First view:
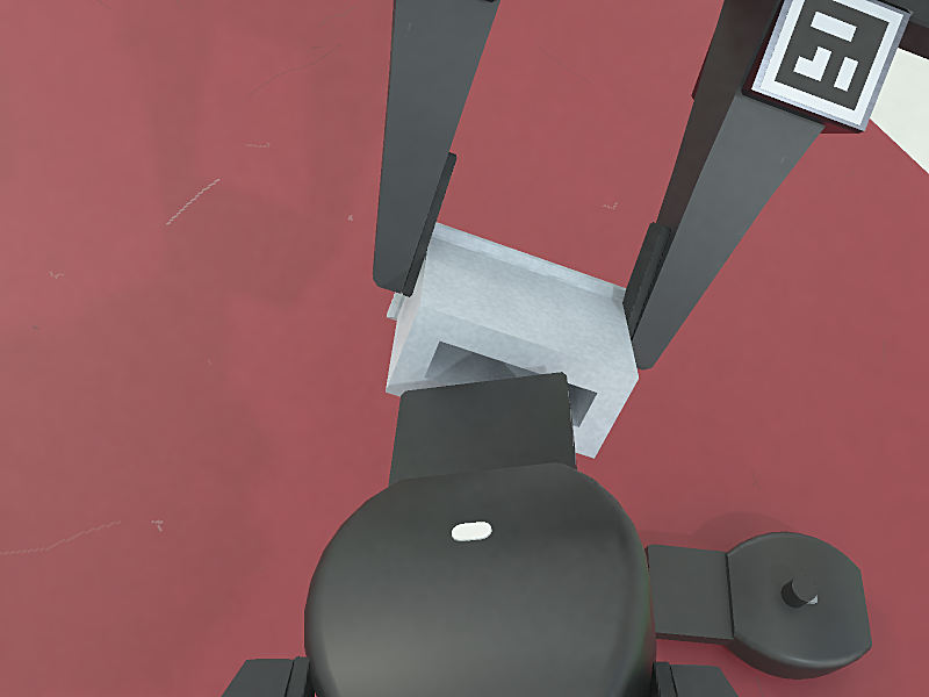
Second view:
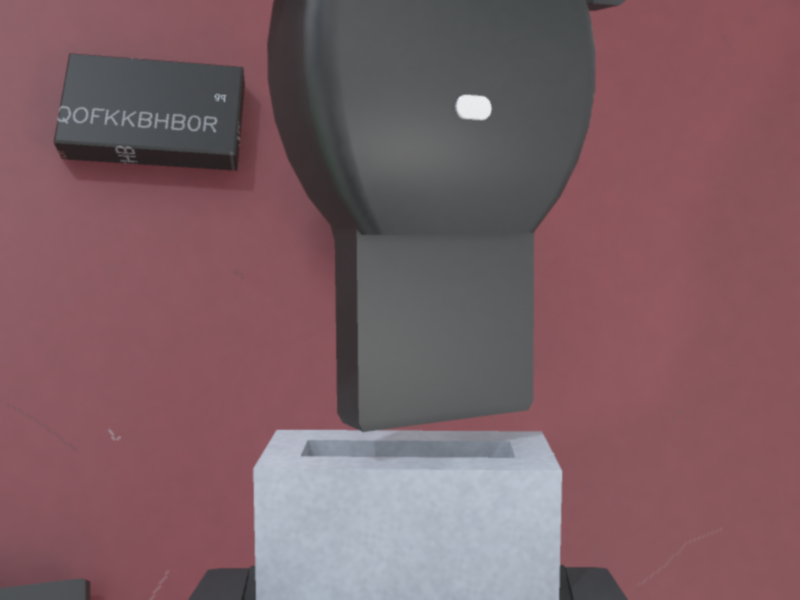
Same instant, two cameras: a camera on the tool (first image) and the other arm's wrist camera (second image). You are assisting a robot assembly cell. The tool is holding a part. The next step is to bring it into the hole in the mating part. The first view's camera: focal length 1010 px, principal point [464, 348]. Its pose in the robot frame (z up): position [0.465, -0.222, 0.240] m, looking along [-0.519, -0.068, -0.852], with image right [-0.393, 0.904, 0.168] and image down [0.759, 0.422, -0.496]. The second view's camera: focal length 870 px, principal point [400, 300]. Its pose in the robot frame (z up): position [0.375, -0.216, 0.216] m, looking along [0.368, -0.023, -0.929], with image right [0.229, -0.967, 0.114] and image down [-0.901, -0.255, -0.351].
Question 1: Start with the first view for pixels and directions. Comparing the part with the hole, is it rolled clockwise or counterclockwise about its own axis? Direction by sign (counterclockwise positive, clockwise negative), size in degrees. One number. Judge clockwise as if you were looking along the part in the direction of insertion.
30
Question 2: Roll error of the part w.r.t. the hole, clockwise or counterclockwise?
counterclockwise
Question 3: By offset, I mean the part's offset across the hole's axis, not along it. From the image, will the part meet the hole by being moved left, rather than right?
No
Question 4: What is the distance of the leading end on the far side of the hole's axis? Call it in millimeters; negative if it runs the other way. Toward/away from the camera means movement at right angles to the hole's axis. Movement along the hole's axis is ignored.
-0.5
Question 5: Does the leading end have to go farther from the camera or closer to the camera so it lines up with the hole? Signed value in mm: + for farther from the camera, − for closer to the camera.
0.5
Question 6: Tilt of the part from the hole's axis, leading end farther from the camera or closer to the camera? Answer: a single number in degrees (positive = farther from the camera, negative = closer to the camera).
-2
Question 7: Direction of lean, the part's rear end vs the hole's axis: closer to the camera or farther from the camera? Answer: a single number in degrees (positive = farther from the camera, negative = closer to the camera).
2
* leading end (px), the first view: [486, 396]
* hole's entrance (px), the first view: [511, 385]
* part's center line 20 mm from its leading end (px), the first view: [484, 499]
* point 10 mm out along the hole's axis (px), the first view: [512, 428]
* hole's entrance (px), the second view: [408, 448]
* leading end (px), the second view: [438, 416]
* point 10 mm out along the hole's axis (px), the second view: [408, 358]
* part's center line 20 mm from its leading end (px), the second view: [437, 233]
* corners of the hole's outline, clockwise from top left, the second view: [307, 439], [509, 441], [515, 457], [300, 456]
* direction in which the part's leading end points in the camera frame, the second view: [0.01, 1.00, 0.08]
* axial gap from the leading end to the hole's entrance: 3.4 mm
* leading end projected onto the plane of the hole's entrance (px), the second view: [438, 446]
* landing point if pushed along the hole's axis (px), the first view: [486, 382]
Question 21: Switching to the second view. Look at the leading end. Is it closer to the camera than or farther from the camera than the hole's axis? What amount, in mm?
0.8 mm farther
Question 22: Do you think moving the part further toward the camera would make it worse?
No
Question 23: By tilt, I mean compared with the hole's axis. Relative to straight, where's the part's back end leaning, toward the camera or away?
It's leaning away from the camera.
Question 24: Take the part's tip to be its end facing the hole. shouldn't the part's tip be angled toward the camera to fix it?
no
